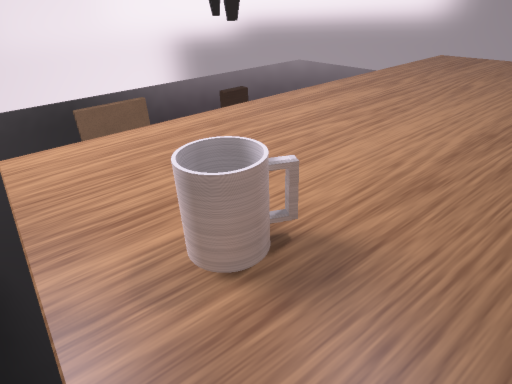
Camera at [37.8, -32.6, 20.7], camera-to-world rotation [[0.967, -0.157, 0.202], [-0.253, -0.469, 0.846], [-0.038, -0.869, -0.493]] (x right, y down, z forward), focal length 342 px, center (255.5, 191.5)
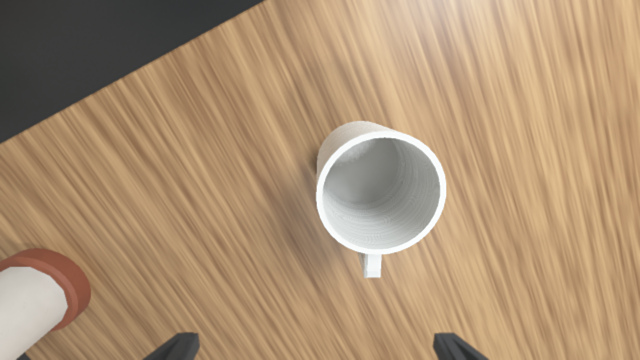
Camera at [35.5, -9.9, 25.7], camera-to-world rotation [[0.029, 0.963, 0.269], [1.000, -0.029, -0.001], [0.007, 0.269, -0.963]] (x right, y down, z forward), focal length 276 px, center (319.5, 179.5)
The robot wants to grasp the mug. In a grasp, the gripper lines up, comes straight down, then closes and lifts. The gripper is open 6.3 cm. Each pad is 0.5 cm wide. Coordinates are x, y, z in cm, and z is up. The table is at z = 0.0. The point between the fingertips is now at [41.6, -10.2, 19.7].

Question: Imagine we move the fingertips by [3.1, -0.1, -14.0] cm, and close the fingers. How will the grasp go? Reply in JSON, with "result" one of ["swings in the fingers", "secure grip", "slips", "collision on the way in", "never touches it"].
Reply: {"result": "collision on the way in"}

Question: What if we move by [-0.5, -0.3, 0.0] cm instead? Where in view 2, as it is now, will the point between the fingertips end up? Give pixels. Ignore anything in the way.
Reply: [306, 323]

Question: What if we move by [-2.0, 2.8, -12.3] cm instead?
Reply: [357, 164]

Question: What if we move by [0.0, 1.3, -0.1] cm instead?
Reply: [365, 335]

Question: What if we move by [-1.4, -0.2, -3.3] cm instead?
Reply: [309, 237]
